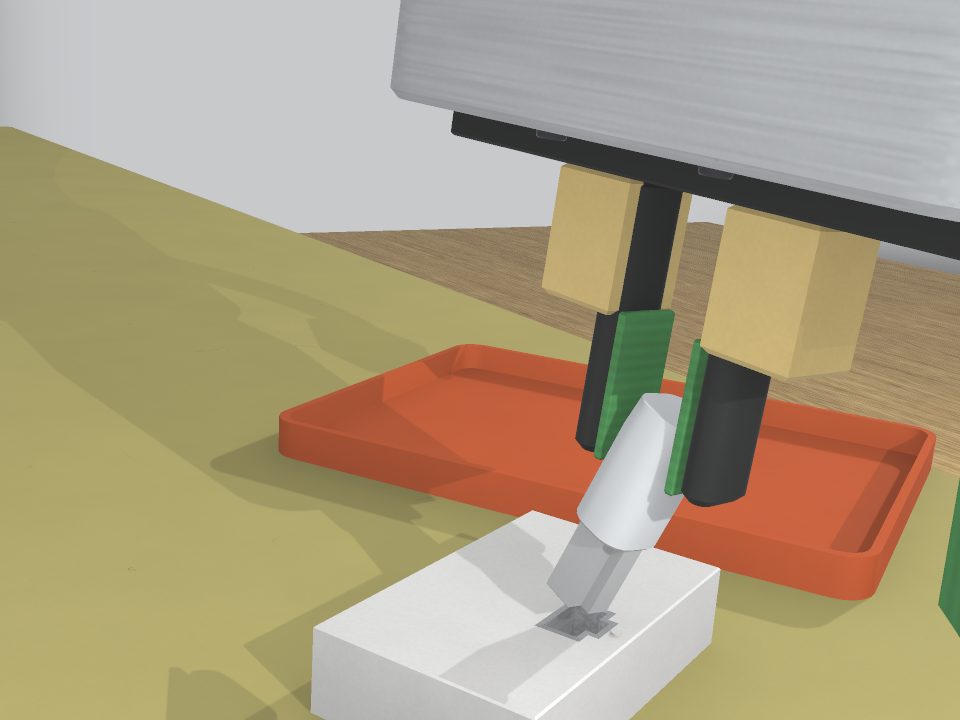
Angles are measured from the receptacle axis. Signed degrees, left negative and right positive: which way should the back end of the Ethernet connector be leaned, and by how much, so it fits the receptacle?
-21°

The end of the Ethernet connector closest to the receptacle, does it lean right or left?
It leans left.

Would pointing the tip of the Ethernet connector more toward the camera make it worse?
No

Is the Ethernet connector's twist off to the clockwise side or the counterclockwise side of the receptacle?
clockwise

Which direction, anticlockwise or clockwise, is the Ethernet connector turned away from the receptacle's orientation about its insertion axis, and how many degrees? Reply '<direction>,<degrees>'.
clockwise,17
